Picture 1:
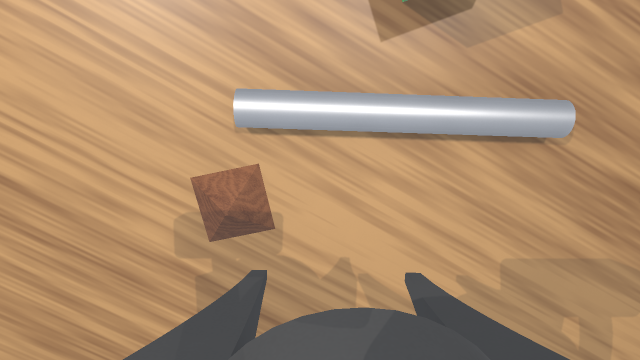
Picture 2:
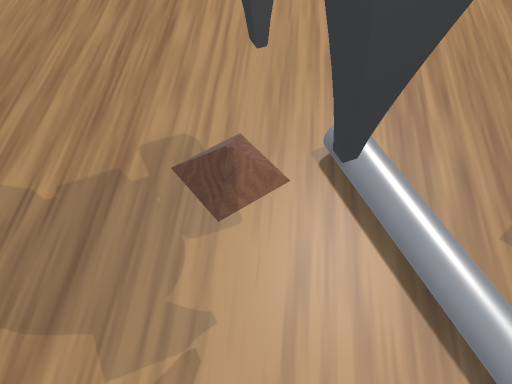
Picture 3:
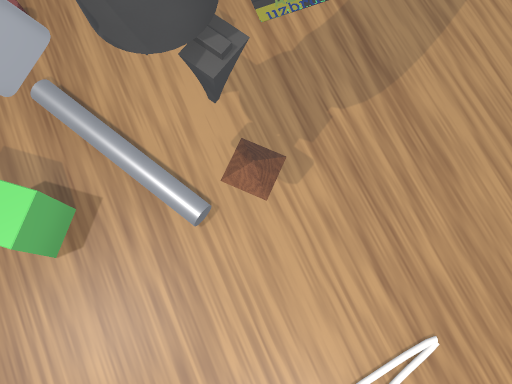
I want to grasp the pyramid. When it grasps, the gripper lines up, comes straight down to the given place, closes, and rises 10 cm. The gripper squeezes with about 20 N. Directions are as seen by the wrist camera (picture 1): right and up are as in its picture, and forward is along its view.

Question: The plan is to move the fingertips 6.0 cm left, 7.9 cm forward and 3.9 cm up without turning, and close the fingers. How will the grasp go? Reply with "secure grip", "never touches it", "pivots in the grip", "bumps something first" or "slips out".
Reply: never touches it

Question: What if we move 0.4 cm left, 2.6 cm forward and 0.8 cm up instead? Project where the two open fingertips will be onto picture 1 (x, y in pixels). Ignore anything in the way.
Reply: [265, 242] and [383, 244]

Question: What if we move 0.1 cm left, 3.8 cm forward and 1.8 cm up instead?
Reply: [275, 219] and [385, 221]

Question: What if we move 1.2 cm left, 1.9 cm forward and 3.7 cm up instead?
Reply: [247, 180] and [369, 183]

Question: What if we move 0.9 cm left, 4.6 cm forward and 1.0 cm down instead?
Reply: [262, 271] and [367, 272]

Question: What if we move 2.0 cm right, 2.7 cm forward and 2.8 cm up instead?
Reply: [318, 199] and [434, 202]

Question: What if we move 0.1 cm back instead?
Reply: [266, 274] and [405, 277]
